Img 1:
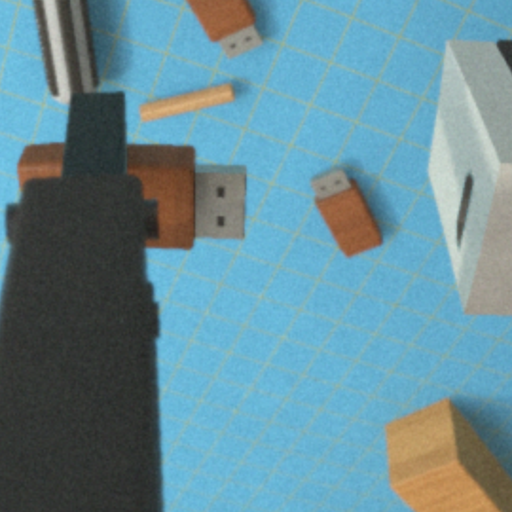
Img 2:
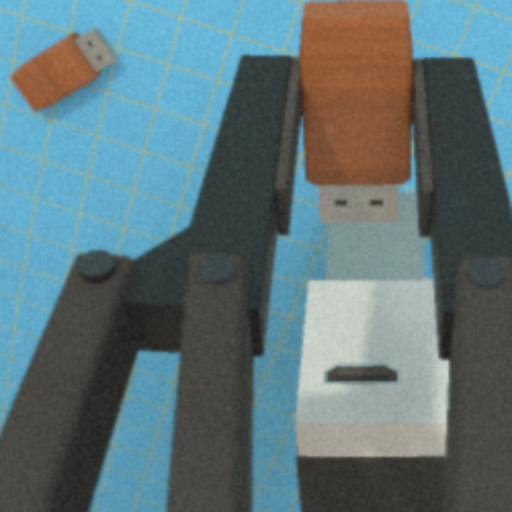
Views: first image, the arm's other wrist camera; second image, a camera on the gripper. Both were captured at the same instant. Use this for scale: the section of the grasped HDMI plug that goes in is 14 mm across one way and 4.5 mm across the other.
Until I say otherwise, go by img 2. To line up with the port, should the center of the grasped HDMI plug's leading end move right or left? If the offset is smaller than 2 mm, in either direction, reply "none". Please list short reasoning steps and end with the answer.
Leading end at (359,215), port at (361,374)
Gap along the axis ≈ 39.3 mm
Pushed straight in, it lands at (361,374)
Its miss has a component of 0.6 px left
Scale that way ≈ 4.91 px/mm
Offset = 0.6 / 4.91 = 0.1 mm
Answer: none
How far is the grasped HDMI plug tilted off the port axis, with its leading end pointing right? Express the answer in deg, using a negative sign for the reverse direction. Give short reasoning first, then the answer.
Leading end at (359,215)
30 mm back along its center line: (356,62)
If it were straight, that would be at (356,62)
The difference has a component of 0.1 px left
At about 6.11 px/mm, that's 0.1 / 6.11 = 0.0 mm
Its back end leans asin(0.0 / 30) = 0° that way
Answer: 0
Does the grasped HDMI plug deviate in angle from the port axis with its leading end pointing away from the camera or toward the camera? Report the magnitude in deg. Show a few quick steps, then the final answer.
If it were straight, the grasped HDMI plug would be seen about 56° from end-on
It's seen about 56° from end-on
Its back end leans 56 - 56 = 0°
Answer: 0°
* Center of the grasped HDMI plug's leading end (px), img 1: (245,200)
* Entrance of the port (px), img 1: (464,208)
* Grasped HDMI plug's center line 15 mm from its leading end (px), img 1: (161,197)
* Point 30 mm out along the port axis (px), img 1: (298,201)
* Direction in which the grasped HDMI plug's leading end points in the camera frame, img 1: [0.98, 0.03, -0.18]
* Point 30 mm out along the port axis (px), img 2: (360,257)
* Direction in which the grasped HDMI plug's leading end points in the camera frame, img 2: [0.01, 0.91, 0.42]
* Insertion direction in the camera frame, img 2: [0.01, 0.91, 0.42]
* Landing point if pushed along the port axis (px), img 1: (464,208)
